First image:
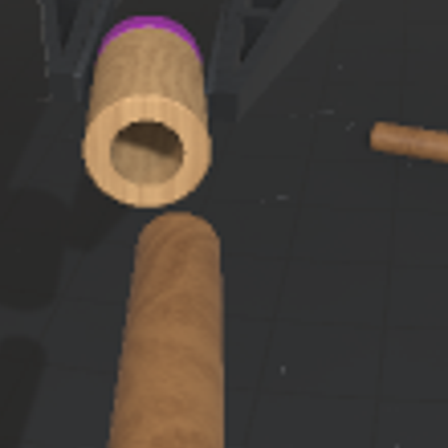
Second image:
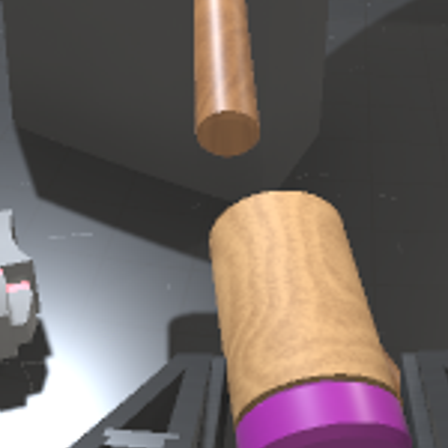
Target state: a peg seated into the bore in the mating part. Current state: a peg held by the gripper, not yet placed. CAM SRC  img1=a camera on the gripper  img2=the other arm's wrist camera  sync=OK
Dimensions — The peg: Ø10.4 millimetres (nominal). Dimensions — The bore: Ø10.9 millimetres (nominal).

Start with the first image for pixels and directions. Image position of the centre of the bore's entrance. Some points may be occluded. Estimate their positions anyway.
x=146, y=153
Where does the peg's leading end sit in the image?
x=178, y=246
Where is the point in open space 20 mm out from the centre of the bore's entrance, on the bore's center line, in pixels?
x=145, y=217
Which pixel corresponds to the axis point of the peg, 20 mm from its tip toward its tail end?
x=174, y=320
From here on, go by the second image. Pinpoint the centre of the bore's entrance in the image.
x=276, y=236
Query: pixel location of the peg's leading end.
x=228, y=137
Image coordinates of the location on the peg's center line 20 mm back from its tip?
x=223, y=62
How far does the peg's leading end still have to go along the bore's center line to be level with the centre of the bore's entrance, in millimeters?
25.1 mm
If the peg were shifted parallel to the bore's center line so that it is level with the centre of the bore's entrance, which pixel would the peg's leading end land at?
x=246, y=246
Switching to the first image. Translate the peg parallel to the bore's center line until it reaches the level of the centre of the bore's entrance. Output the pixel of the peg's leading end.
x=175, y=163
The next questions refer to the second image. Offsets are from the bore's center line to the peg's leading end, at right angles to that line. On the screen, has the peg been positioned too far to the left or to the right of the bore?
It has been positioned too far to the left.
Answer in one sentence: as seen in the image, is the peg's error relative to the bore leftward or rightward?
Its error is leftward.
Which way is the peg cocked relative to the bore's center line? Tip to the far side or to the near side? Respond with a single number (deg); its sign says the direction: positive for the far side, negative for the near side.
5
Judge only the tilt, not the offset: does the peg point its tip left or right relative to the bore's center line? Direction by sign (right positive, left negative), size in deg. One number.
-3
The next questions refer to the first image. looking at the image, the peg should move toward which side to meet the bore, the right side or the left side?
the left side
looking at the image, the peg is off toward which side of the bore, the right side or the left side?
the right side
